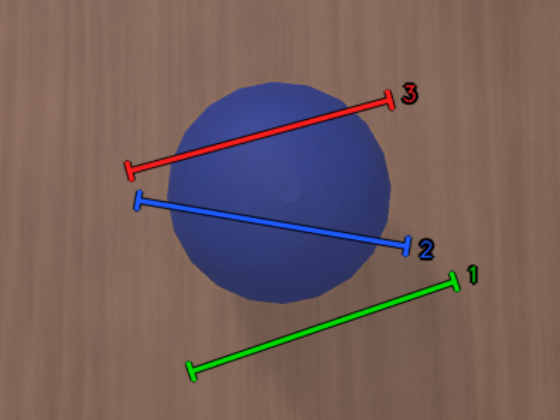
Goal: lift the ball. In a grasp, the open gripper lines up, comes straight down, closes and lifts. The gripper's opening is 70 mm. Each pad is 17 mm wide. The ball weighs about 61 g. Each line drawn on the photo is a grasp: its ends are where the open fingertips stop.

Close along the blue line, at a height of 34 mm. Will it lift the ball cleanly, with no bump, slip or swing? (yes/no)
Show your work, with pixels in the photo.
Open fingertips: [138, 200] and [406, 246]
Way in: clear.
The fingers overlap it by 24 mm from their tips.
Width at the pads: 55 mm
Once gripped, the pads press on it about 10° from head-on.
Weight: about 61 g
Center of mass: [277, 192], 8 mm horizontally from the middle of where it's gripped
The pads can hold that.
Answer: yes
